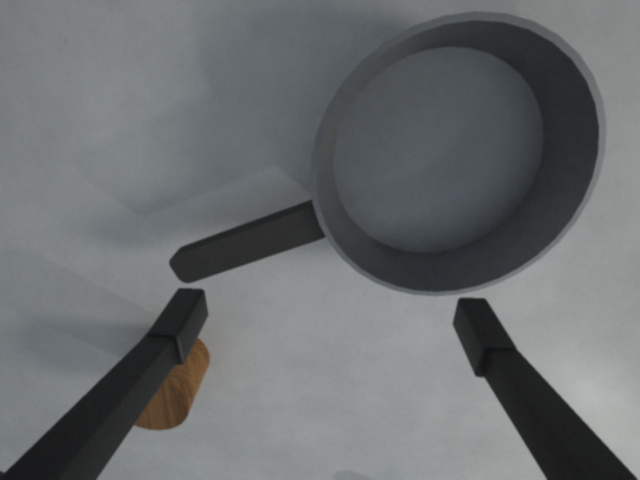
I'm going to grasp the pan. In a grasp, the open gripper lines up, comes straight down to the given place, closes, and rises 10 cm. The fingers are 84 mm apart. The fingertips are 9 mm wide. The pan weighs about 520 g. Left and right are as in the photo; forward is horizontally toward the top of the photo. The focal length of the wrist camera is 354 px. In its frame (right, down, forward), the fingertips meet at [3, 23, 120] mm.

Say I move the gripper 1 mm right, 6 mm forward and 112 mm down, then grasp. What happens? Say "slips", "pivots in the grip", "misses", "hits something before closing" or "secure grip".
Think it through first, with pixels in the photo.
Open fingertips: [265, 184] and [402, 187]
Their height above the table: 24 mm
Way in: clear.
The fingers overlap it by 16 mm from their tips.
Width at the pads: 9 mm
Once gripped, the pads press on it about 15° from head-on.
Weight: about 520 g
Center of mass: [427, 170], 68 mm horizontally from the middle of where it's gripped
That's more twist than the pads can resist.
Answer: pivots in the grip
